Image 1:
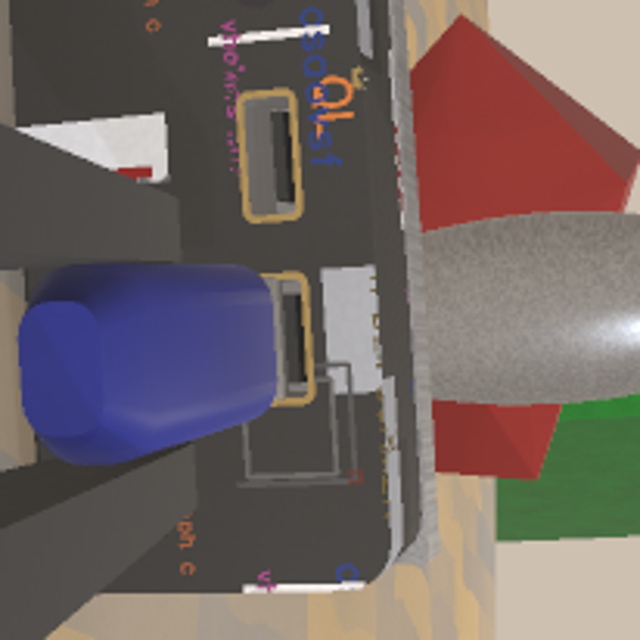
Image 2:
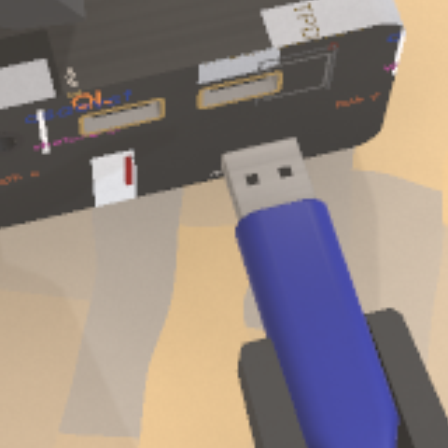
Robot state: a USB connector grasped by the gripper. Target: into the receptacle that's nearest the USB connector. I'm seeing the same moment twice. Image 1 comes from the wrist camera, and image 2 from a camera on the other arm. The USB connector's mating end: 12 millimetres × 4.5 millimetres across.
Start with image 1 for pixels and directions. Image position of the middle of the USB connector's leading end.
(259, 338)

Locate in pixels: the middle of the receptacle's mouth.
(281, 339)

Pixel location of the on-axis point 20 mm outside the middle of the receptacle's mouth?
(230, 347)

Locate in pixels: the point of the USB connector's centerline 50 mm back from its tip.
(80, 366)

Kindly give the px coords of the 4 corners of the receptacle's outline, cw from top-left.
(254, 281), (300, 278), (308, 397), (262, 399)

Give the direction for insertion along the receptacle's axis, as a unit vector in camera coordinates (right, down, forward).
[0.27, 0.00, 0.96]

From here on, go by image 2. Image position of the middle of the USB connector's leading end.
(257, 151)

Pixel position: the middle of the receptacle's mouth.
(240, 90)

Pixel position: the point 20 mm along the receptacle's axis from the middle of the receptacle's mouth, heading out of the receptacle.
(275, 197)

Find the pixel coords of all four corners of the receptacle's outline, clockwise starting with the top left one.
(202, 90), (278, 73), (276, 90), (202, 106)

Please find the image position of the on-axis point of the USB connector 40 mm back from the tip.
(333, 383)

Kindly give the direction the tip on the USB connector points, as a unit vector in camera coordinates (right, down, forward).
[-0.24, -0.88, 0.42]

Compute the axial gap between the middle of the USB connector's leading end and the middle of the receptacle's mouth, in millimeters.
12 mm

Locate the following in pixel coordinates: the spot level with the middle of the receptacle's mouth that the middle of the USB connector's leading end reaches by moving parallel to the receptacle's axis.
(237, 88)

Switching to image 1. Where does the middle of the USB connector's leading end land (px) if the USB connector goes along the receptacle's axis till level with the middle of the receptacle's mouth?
(288, 334)

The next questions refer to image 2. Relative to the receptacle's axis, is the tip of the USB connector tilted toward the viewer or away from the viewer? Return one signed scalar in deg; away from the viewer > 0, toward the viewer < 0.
0

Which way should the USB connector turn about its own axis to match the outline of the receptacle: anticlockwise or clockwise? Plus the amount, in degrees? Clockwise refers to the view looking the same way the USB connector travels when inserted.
0 deg

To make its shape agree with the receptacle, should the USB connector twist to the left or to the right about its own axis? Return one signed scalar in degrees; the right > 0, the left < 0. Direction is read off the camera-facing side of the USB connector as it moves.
0

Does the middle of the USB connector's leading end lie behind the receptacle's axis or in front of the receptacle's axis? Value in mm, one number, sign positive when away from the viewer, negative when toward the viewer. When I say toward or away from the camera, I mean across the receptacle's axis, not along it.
-1

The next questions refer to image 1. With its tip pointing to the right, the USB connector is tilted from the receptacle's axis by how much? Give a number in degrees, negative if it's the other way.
0
